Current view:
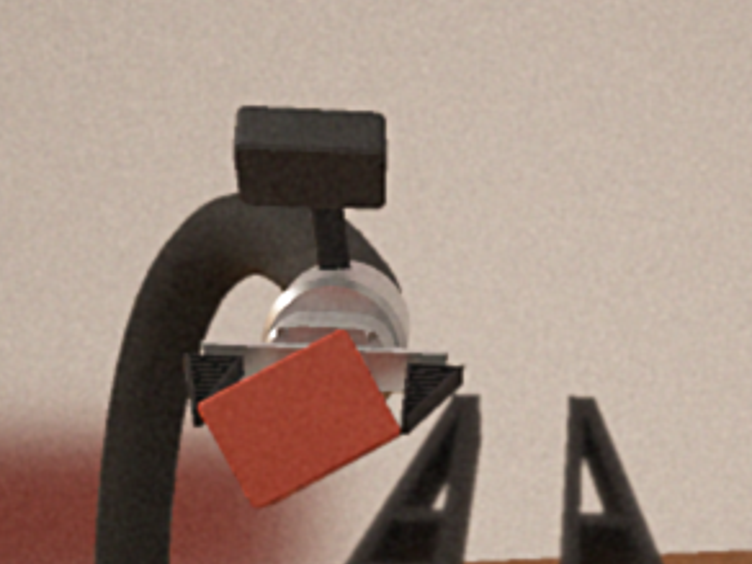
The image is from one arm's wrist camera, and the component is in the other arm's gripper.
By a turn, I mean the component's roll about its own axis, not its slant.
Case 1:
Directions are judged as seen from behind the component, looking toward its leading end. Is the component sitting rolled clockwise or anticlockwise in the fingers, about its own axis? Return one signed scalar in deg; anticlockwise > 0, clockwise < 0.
-31
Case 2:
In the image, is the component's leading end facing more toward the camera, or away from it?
toward
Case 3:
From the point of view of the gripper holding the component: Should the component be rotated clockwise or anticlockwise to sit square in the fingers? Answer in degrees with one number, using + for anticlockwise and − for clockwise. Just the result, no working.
31
